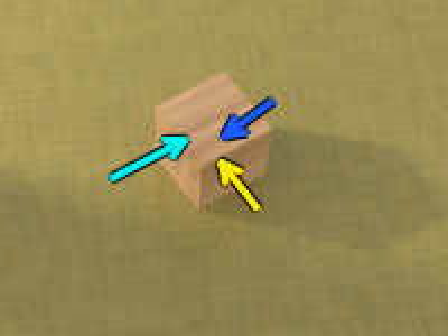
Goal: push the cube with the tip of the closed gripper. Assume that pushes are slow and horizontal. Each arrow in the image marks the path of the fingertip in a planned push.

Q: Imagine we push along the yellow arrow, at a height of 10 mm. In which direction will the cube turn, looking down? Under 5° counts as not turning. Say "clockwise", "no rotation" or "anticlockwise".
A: no rotation

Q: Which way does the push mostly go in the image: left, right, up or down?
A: up

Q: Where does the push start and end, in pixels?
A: From (256, 207) to (221, 162)
